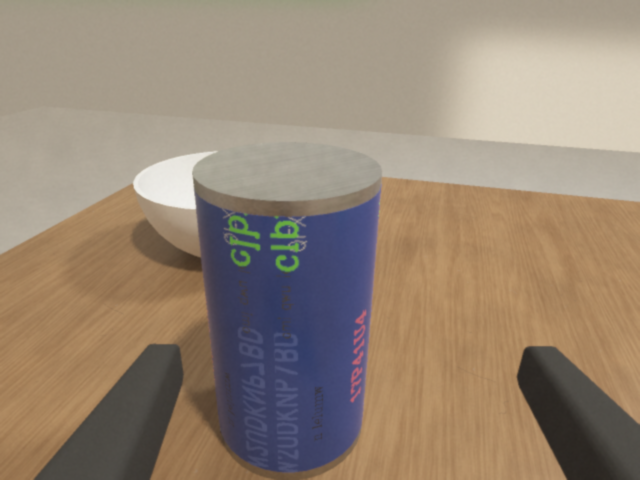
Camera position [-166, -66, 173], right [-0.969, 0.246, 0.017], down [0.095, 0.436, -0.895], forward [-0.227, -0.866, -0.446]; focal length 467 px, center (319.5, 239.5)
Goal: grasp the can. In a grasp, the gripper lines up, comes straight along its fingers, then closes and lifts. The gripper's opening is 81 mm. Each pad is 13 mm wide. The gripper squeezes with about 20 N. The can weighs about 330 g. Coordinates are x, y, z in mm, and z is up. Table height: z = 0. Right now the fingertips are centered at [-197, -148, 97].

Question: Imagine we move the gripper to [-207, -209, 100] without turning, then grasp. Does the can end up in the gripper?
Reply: No.

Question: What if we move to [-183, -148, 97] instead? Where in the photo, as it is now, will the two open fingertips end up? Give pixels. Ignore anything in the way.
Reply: [122, 370] and [471, 371]

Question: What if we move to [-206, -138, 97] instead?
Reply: [225, 384] and [583, 386]

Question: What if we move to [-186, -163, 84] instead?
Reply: [148, 366] and [444, 368]
